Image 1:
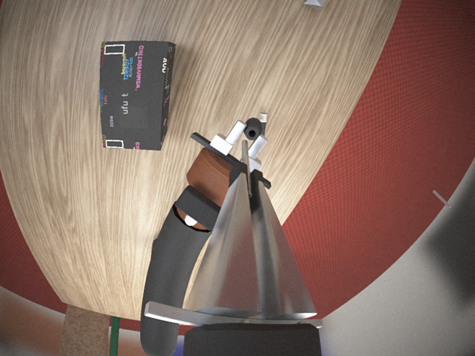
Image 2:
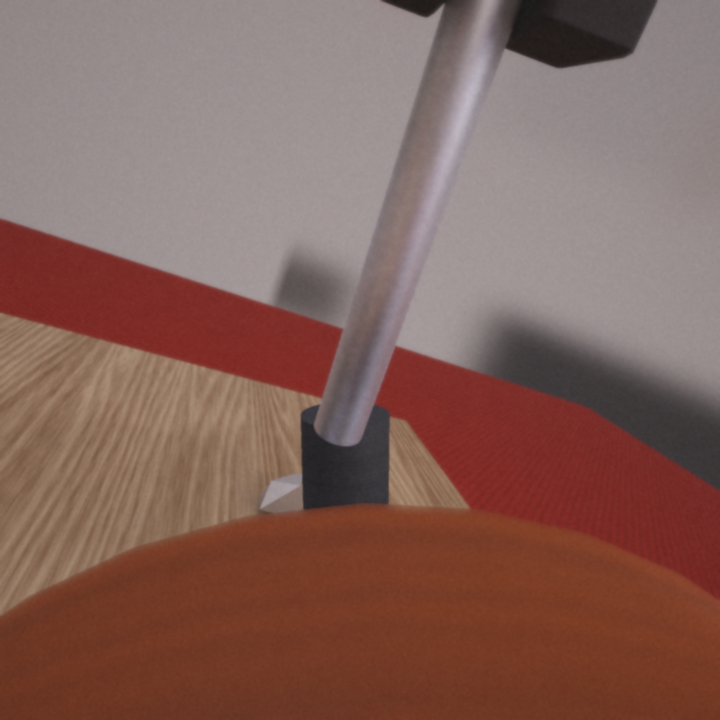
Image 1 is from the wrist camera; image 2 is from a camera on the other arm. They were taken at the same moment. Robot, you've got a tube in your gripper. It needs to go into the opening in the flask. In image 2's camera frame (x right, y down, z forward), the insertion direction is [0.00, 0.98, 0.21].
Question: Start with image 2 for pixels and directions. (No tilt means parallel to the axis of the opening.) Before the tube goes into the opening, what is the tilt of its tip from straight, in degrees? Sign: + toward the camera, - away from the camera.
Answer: -16°
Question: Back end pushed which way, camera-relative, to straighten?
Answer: Away from the camera.
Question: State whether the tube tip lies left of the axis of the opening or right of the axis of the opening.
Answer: Left
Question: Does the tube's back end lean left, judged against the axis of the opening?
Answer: No
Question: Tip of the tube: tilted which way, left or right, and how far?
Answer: 16° to the left
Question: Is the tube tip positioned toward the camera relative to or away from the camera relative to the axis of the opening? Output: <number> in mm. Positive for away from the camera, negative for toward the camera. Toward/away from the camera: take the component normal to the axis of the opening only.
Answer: -12
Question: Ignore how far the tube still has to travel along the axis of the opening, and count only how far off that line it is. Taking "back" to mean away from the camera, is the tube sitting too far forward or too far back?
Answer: too far forward
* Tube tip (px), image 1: [244, 142]
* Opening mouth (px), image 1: [252, 133]
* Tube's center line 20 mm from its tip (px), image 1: [245, 153]
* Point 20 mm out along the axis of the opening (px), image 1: [251, 136]
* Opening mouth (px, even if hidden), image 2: [345, 413]
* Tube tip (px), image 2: [338, 430]
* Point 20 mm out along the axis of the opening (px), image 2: [344, 291]
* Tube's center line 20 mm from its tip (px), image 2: [382, 300]
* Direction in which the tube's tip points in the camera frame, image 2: [-0.29, 0.85, 0.44]
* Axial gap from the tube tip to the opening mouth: 1 mm
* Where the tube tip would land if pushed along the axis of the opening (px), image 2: [338, 439]
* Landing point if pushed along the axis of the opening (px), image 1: [244, 142]
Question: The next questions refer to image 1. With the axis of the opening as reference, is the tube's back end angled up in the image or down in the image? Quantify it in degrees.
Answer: Down, 22°
